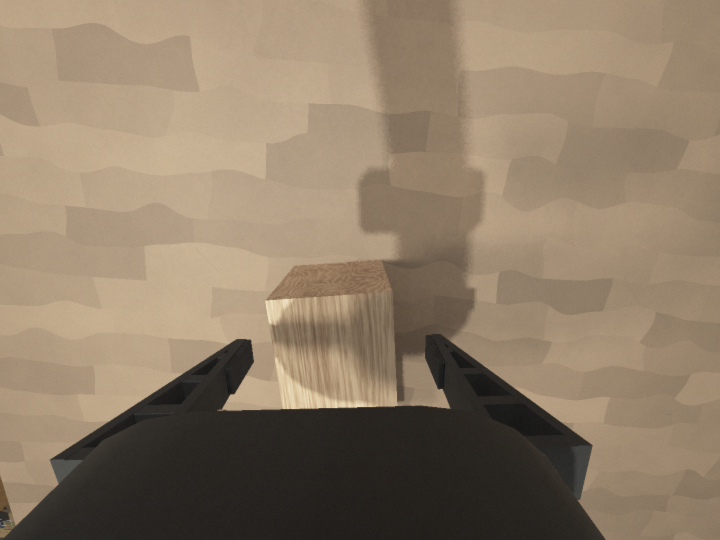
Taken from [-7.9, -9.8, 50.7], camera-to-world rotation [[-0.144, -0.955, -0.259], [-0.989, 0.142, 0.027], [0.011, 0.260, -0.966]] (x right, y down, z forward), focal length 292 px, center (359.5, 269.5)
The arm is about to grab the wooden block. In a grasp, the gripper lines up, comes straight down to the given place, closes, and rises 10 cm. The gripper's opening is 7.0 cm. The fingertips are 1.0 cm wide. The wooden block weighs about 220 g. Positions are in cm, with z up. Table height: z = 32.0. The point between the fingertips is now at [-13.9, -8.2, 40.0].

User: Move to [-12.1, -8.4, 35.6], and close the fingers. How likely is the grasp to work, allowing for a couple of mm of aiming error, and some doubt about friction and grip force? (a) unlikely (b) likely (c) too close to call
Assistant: c

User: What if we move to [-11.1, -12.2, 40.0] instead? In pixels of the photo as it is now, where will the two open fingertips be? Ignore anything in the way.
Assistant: [339, 271] and [524, 266]

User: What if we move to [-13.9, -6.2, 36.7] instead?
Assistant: [237, 321] and [372, 318]

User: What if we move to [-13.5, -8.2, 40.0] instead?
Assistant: [250, 342] and [424, 338]

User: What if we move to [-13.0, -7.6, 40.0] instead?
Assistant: [232, 332] and [408, 328]
